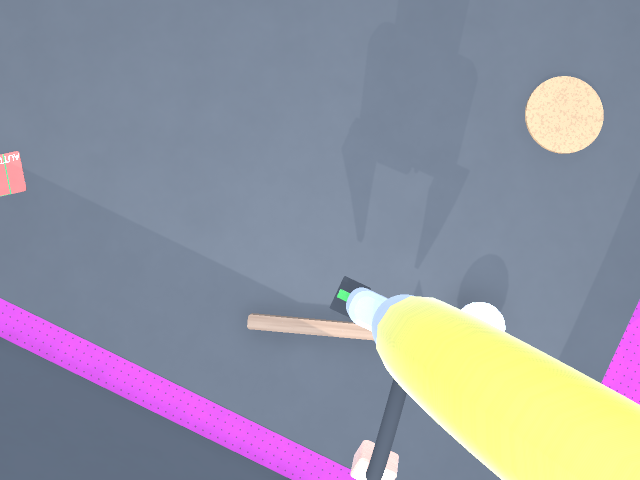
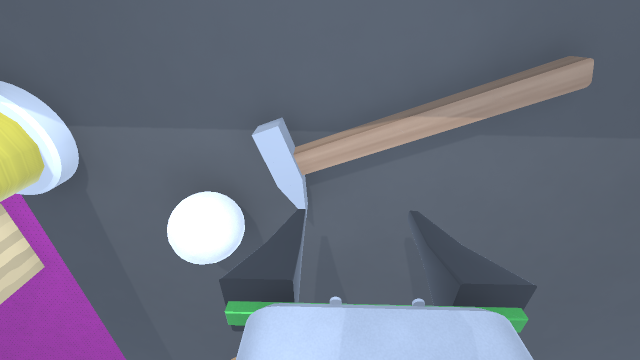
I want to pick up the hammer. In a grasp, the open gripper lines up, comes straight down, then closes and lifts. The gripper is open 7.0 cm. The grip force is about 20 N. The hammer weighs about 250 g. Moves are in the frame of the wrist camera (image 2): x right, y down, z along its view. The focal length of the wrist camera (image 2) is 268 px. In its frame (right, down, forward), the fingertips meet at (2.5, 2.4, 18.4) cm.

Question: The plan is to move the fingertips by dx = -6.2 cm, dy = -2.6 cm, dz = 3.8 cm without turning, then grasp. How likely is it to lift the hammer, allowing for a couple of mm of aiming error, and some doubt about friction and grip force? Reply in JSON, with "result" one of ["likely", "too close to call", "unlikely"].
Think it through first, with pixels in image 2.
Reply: Open fingertips: (233, 176) and (317, 177)
Their height above the table: 0.9 cm
Way in: clear.
The fingers overlap it by 1.2 cm from their tips.
Width at the pads: 2.0 cm
Once gripped, the pads press on it about 5° from head-on.
Weight: about 250 g
Center of mass: (303, 157), 2.2 cm horizontally from the middle of where it's gripped
The pads can hold that.
Answer: {"result": "likely"}

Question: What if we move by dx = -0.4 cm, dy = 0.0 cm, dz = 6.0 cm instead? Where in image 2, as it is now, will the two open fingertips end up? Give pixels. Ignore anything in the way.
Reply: (304, 205) and (382, 206)
